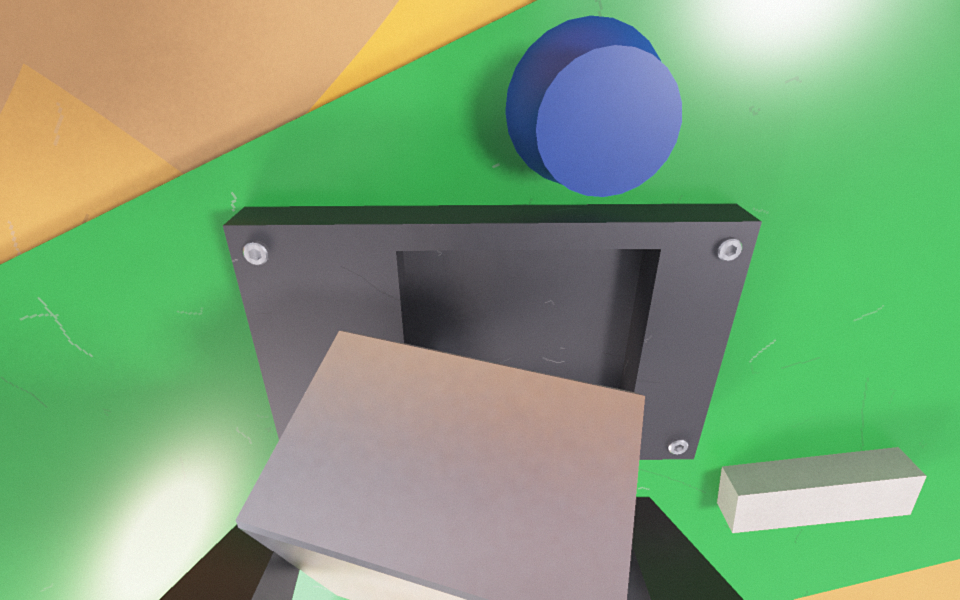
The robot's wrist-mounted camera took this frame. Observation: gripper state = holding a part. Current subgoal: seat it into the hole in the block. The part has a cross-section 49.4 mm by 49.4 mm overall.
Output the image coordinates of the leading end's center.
[488, 426]
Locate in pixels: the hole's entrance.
[523, 358]
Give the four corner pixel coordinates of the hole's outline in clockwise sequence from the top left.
[395, 250], [661, 248], [624, 443], [413, 446]
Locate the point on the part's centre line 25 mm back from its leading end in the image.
[449, 563]
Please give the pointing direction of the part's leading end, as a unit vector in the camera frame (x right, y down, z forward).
[0.27, -0.76, 0.60]
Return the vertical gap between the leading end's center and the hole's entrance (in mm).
19.1 mm
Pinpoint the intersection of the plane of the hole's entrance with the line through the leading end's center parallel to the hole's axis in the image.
[486, 367]
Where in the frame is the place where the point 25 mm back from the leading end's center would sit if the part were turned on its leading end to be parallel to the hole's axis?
[494, 543]
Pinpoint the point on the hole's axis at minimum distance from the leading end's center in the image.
[532, 416]
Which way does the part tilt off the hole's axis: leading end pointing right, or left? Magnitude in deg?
Right, 19 deg
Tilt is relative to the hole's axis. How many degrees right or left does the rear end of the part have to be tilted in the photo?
19° right.
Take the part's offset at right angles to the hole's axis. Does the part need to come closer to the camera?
Yes.
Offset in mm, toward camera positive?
-1.5 mm
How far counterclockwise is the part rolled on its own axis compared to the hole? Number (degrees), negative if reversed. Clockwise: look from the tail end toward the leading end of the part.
0
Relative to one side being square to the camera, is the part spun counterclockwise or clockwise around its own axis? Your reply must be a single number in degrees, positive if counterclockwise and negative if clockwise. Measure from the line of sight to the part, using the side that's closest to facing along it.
9
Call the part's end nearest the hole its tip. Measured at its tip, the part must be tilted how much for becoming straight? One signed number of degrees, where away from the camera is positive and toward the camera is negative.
+21°
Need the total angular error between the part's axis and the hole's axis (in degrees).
28 deg
